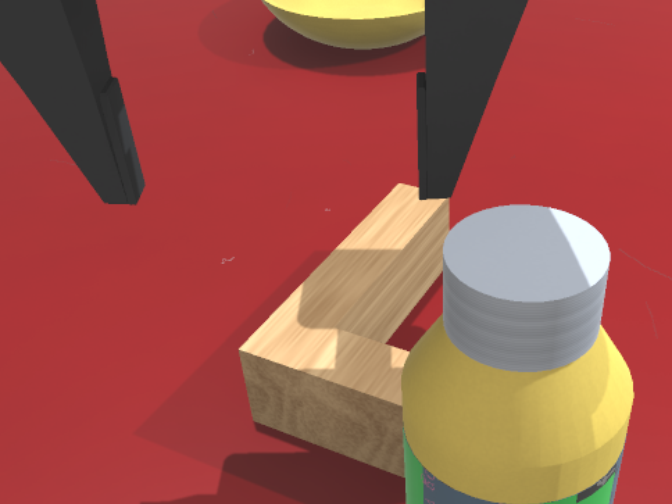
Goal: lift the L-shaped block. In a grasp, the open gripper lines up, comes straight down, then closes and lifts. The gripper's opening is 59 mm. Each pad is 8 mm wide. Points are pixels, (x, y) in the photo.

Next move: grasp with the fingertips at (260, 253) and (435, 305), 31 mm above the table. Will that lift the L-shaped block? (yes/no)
no
